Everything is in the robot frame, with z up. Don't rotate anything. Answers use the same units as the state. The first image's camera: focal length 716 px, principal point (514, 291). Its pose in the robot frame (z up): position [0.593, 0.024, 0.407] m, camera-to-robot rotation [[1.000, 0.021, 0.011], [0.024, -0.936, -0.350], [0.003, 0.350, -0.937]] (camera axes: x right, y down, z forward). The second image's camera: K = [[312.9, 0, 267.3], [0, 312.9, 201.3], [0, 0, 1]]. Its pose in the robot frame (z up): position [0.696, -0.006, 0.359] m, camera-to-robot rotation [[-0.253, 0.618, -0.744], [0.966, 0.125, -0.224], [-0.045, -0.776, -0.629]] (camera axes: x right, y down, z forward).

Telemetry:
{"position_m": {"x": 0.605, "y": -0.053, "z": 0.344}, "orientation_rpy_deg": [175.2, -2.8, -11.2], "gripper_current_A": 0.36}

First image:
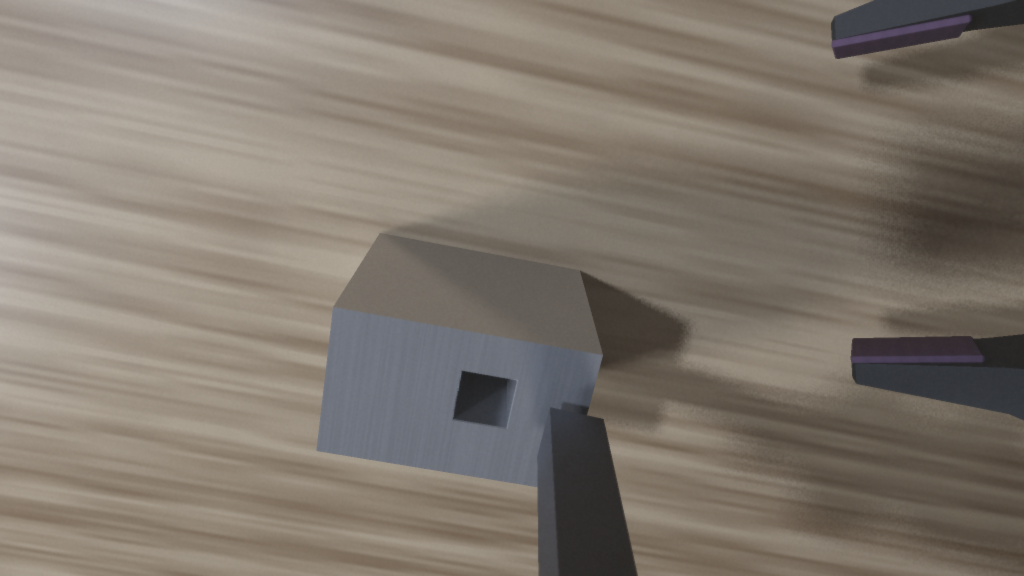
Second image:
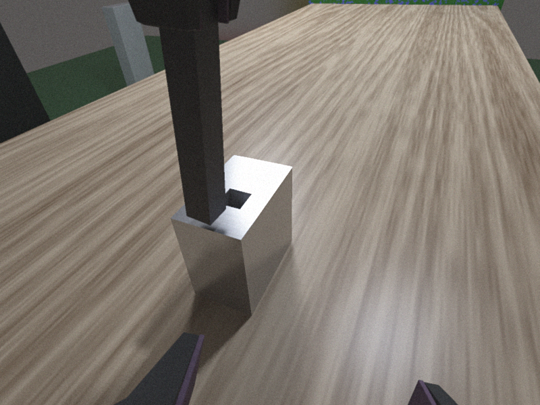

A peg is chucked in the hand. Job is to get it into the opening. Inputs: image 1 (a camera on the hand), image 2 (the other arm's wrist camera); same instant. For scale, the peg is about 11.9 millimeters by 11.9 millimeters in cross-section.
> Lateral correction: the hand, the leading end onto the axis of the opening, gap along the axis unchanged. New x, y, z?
{"x": 0.586, "y": -0.048, "z": 0.344}

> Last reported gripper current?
0.36 A
